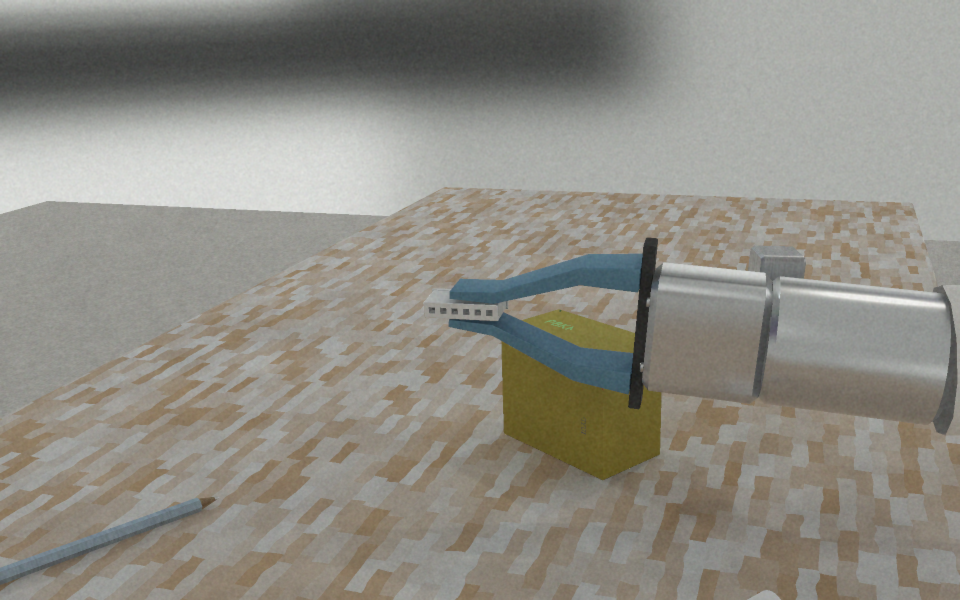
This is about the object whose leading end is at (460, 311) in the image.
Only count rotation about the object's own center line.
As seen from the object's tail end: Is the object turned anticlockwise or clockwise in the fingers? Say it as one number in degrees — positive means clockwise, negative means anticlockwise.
4.4
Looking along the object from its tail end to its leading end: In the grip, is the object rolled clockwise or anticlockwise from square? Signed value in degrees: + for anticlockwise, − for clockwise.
-4.4
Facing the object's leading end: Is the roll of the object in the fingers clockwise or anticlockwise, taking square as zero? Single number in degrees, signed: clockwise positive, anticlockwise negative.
-4.4
